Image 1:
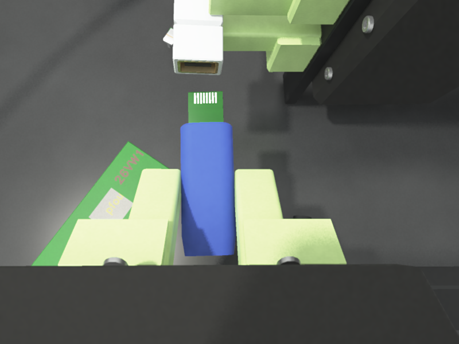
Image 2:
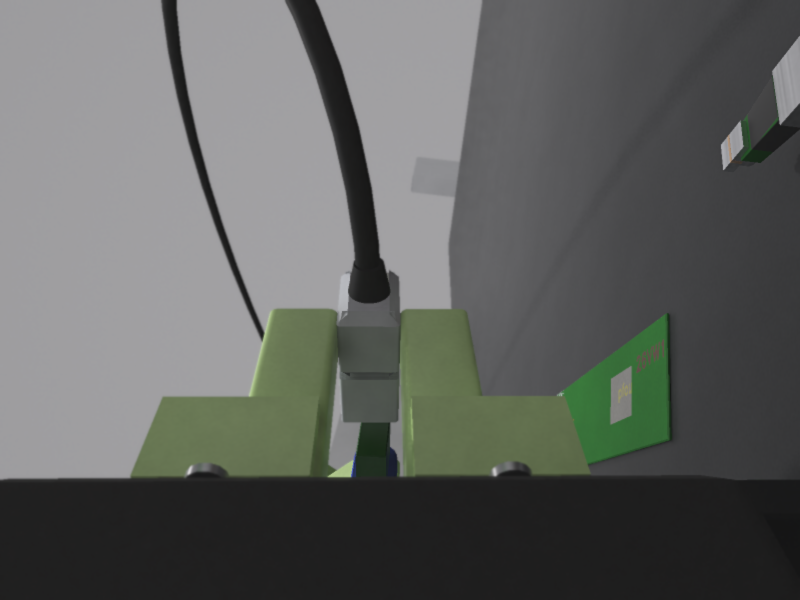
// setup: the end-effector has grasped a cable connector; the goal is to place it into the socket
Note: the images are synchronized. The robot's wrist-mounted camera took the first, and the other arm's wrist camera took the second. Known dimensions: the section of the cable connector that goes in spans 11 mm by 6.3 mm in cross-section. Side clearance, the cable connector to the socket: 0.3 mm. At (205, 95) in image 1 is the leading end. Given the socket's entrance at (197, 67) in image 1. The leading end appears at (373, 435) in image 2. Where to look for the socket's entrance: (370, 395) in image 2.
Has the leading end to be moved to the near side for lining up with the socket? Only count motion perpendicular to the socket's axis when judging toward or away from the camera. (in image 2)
No

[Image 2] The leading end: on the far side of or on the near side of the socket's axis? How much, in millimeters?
3 mm to the near side

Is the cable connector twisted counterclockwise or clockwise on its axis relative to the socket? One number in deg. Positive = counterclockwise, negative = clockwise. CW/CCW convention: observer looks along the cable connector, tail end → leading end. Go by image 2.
5

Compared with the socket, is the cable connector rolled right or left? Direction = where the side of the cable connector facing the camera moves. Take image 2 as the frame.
Left
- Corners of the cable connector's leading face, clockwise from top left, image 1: (188, 91), (222, 90), (222, 98), (190, 99)
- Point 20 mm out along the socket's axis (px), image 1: (197, 125)
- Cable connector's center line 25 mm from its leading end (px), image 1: (207, 169)
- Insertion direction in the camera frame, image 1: [0.00, -0.98, 0.18]
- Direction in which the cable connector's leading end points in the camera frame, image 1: [-0.03, -0.98, 0.17]
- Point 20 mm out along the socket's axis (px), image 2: (371, 459)
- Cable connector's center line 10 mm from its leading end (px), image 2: (373, 467)
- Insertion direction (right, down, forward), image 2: [0.02, -0.80, -0.59]
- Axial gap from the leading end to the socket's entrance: 9 mm
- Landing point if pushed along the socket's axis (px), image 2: (373, 404)
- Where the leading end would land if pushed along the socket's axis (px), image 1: (206, 68)
